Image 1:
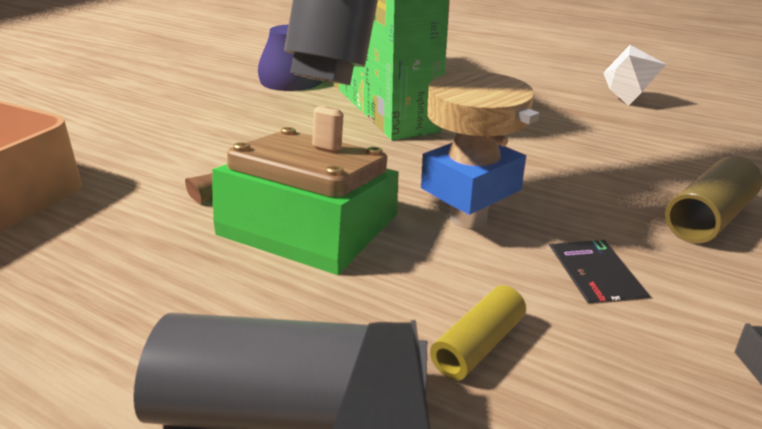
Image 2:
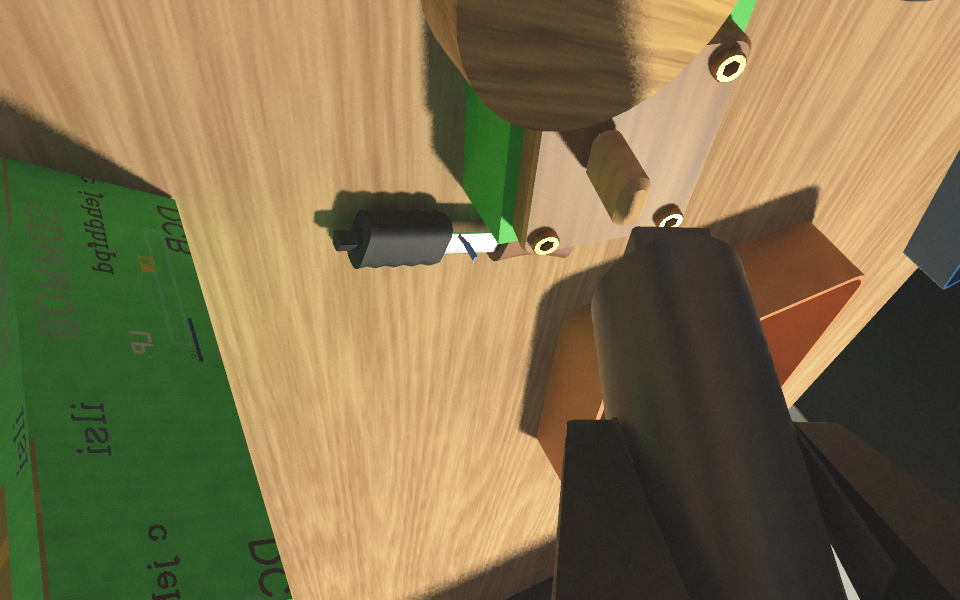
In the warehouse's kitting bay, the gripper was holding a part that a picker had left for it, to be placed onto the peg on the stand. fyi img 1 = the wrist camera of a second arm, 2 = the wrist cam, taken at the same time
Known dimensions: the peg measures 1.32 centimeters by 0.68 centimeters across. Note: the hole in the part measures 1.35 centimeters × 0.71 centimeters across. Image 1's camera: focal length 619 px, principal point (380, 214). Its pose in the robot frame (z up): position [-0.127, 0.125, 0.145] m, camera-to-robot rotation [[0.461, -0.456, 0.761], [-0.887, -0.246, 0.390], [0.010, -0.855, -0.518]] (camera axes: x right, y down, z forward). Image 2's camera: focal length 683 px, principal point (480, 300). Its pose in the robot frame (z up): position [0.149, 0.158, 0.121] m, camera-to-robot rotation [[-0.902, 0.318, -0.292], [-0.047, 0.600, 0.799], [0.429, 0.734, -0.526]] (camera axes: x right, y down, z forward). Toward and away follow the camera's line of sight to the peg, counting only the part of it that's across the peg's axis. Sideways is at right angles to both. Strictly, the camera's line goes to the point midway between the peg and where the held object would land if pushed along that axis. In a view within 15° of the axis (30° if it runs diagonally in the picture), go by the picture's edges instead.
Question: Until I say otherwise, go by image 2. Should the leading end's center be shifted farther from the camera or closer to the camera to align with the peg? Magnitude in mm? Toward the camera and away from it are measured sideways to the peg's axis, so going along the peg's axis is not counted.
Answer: closer, 3.9 mm
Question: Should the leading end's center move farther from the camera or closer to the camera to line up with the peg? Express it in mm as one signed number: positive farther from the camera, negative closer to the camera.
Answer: -3.9
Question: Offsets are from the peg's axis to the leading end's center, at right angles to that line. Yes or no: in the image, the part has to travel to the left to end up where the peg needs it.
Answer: No
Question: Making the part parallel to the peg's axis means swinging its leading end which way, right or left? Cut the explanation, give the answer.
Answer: left
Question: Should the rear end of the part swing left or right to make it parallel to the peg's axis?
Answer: right
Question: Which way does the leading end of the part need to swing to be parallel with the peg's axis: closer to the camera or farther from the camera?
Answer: closer
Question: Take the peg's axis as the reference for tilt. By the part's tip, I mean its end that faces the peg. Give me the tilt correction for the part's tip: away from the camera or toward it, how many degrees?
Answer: Toward the camera, 8°
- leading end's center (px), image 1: (320, 79)
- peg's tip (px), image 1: (328, 108)
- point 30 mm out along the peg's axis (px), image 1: (332, 32)
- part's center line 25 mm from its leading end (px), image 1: (332, 16)
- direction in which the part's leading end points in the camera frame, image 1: [-0.20, 0.97, 0.15]
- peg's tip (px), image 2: (634, 208)
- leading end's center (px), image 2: (657, 263)
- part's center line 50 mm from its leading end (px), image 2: (713, 520)
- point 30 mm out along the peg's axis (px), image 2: (704, 330)
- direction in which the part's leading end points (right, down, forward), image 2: [-0.01, -0.80, 0.60]
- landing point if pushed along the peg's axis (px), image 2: (634, 221)
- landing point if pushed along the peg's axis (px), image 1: (319, 106)
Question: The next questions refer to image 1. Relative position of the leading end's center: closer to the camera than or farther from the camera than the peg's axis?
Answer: farther
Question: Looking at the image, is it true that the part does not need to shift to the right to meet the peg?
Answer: No
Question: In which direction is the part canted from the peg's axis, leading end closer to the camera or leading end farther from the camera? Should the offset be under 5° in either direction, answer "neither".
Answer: closer
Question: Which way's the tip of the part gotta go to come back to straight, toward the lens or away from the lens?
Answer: Away
